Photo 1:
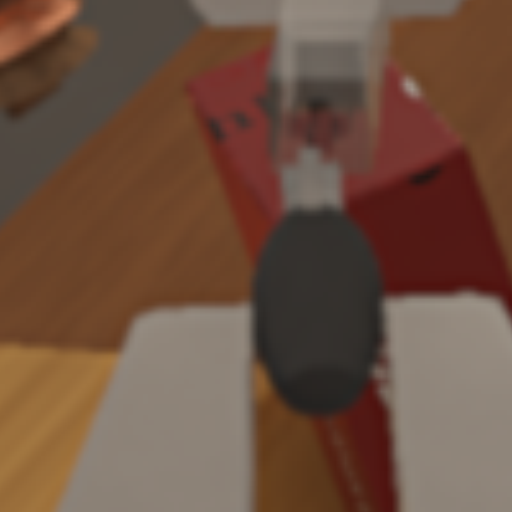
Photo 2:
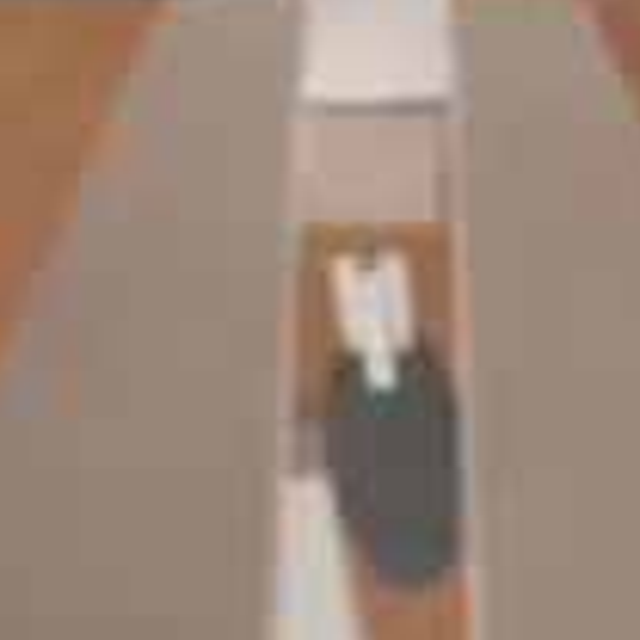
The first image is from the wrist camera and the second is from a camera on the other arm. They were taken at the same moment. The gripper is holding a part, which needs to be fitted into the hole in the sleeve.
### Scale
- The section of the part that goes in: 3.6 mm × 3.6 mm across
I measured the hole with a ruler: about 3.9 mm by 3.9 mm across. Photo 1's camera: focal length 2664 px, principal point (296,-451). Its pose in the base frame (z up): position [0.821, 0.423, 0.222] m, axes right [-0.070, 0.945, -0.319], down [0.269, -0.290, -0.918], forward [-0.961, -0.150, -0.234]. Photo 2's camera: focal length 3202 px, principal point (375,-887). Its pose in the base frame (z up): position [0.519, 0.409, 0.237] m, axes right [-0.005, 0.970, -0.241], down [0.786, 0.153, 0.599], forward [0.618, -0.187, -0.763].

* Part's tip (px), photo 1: (311,173)
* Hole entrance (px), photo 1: (319,127)
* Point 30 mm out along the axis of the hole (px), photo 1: (278,364)
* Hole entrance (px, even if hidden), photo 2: (369,166)
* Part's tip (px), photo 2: (368,246)
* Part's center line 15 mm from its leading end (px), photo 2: (391,422)
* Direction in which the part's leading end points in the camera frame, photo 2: [-0.09, -0.83, -0.55]
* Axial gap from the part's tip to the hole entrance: 6.7 mm
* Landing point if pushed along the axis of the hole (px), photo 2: (369,166)
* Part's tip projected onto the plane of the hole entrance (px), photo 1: (319,127)
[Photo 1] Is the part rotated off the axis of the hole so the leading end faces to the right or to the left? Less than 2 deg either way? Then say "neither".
Left
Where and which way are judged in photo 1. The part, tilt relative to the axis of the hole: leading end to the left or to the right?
Left
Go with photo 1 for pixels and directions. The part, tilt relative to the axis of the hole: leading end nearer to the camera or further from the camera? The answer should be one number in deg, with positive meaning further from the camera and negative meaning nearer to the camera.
4
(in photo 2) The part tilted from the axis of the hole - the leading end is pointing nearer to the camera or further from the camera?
Further
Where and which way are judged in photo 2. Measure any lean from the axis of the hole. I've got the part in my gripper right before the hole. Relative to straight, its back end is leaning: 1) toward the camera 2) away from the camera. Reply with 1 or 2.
1
